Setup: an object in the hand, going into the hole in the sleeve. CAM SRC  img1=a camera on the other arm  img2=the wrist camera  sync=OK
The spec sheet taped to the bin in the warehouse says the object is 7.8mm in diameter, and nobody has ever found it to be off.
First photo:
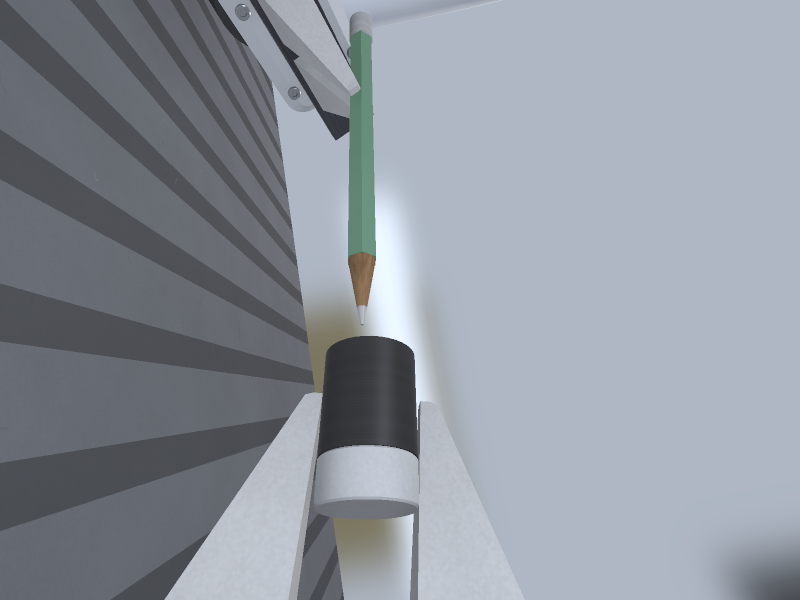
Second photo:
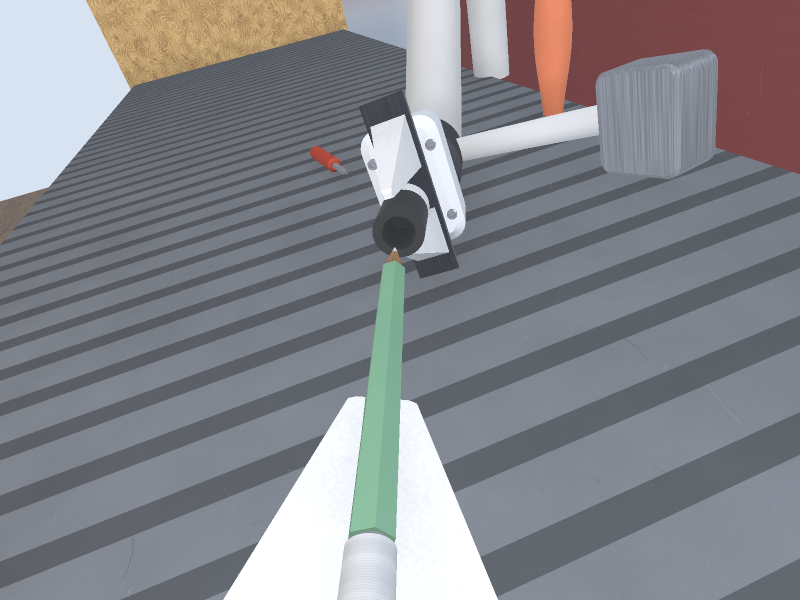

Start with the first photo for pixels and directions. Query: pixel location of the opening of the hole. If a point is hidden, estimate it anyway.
x=370, y=357
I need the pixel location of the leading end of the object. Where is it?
x=362, y=324
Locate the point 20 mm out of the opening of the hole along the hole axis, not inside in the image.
x=372, y=282
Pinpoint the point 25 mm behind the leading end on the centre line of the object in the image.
x=361, y=236
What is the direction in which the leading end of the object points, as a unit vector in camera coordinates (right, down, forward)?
[0.04, 0.87, -0.50]
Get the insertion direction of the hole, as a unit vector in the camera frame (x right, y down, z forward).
[0.01, 0.83, -0.56]
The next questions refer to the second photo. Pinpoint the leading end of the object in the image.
x=394, y=248
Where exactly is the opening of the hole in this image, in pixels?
x=398, y=233
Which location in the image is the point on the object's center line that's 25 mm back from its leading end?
x=392, y=282
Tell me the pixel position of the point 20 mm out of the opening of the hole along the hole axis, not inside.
x=391, y=256
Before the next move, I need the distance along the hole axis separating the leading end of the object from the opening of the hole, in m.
0.0088
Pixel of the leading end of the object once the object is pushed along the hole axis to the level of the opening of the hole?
x=397, y=238
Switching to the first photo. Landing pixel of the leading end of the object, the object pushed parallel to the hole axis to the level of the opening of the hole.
x=360, y=359
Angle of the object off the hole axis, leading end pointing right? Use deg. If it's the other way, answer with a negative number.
2
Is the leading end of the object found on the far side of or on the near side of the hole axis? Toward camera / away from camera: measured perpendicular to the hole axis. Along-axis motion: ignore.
far side
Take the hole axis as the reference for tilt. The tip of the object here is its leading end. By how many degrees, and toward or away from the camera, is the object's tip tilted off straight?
4 degrees, away from the camera.
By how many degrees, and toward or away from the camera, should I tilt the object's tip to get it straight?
4 degrees, toward the camera.
